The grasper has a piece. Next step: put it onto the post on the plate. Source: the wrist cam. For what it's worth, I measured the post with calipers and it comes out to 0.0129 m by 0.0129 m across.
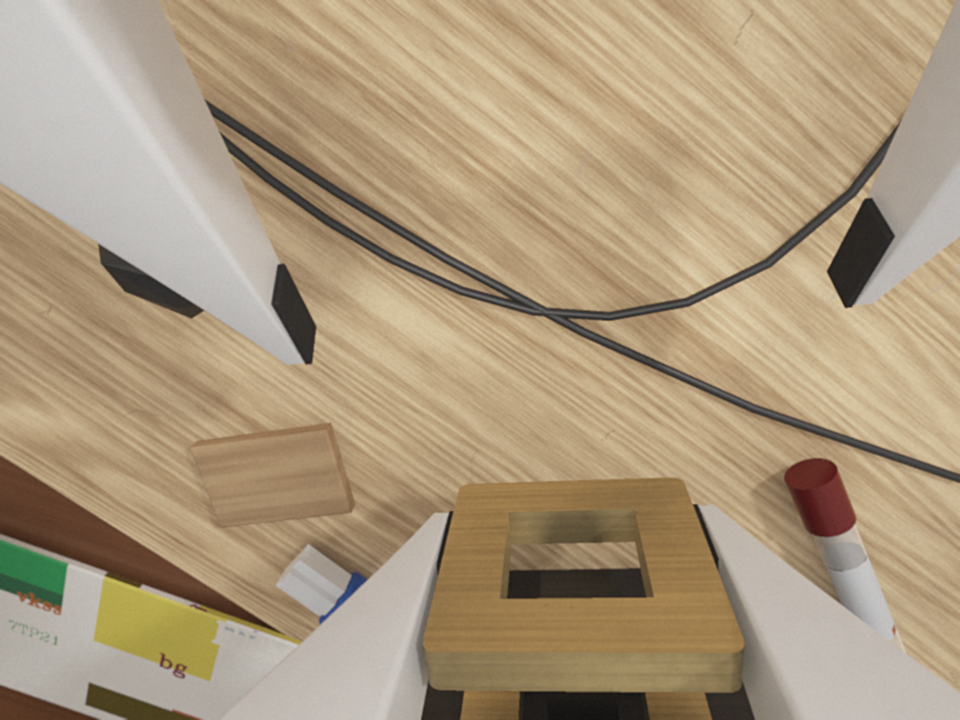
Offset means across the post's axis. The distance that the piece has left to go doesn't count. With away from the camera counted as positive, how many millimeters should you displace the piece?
0.9 mm

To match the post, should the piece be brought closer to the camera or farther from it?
Farther

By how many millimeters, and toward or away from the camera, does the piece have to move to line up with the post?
0.9 mm away from the camera.
